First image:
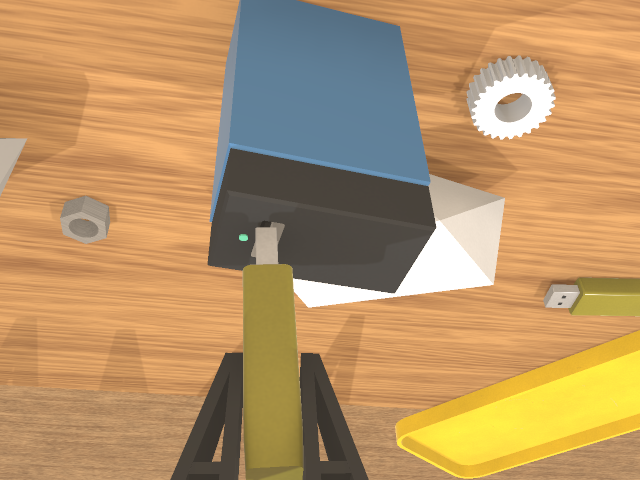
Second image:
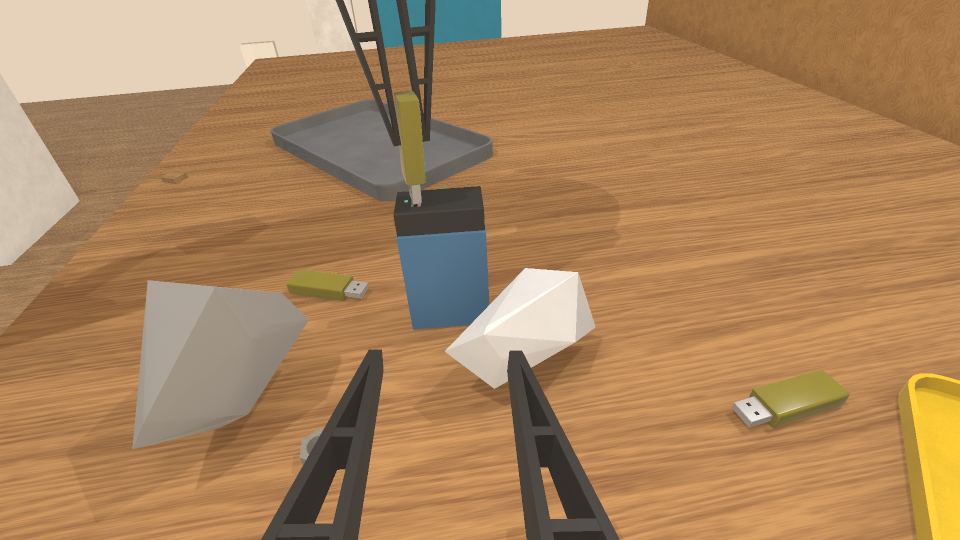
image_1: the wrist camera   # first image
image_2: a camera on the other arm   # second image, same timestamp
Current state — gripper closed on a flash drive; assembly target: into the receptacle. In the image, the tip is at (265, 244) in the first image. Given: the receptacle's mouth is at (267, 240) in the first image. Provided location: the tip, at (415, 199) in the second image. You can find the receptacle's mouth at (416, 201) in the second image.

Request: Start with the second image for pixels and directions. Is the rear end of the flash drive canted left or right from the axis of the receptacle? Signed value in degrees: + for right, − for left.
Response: 3

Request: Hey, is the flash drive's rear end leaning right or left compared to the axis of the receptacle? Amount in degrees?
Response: 3 deg right

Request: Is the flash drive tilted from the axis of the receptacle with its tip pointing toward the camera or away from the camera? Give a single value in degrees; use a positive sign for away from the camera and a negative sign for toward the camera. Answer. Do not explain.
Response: 0

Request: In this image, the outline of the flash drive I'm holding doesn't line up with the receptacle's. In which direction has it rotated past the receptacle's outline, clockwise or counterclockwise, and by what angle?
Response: Counterclockwise, 13°.

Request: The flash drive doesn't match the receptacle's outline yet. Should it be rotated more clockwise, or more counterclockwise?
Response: It should be rotated more clockwise.
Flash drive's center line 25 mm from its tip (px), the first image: (269, 342)
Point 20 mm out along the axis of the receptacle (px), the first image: (265, 316)
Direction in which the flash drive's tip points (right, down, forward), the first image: [-0.08, -0.76, 0.65]
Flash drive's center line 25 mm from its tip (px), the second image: (411, 154)
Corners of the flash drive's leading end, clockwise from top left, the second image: (409, 194), (417, 193), (421, 203), (413, 204)
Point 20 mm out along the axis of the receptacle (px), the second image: (411, 166)
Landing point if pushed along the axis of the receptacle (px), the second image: (415, 201)
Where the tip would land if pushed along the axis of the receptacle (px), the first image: (266, 240)

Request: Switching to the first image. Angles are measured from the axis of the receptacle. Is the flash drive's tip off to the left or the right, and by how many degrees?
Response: The left, 3°

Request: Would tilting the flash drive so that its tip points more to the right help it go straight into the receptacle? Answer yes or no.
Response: yes
